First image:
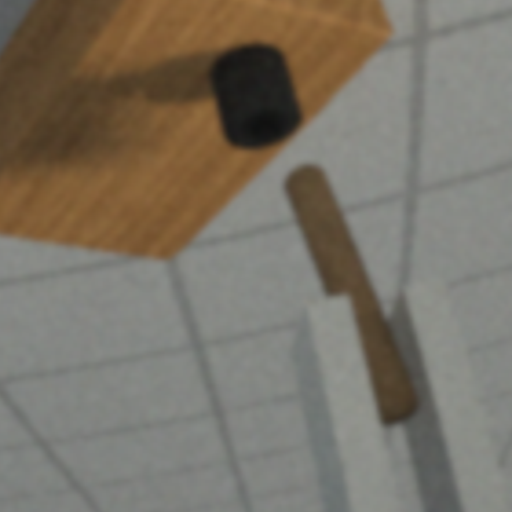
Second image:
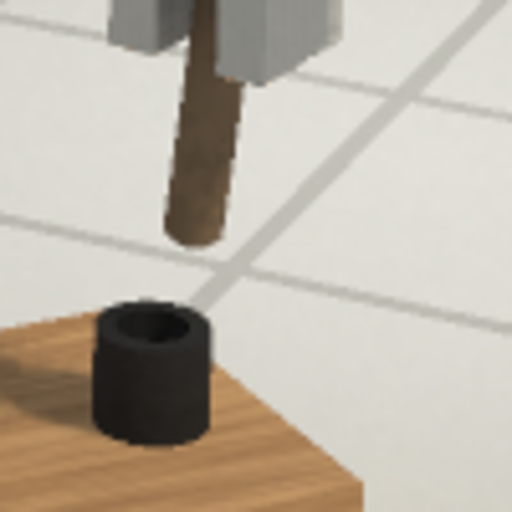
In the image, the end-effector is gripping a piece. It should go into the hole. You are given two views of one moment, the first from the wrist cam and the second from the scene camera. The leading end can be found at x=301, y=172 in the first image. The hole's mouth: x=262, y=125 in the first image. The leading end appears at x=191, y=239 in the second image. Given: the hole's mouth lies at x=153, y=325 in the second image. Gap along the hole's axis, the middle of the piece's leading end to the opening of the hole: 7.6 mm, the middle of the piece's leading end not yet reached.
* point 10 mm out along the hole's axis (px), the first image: x=282, y=202
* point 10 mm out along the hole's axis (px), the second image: x=156, y=207
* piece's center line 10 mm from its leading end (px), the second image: x=208, y=124
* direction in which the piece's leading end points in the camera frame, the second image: [-0.05, 0.93, 0.37]
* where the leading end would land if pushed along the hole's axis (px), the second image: x=189, y=328
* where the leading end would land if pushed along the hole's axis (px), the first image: x=285, y=115

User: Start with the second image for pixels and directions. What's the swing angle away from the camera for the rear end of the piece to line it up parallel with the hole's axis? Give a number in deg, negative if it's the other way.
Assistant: 4

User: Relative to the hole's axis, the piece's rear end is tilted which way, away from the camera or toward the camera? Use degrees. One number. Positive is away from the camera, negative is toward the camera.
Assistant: -4

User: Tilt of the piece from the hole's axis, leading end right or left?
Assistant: left

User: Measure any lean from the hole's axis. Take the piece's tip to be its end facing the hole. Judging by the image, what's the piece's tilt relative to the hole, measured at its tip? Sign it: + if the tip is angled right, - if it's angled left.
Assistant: -6°

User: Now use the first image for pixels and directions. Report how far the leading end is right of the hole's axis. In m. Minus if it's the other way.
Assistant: 0.003

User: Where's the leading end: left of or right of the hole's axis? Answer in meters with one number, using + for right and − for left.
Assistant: 0.003
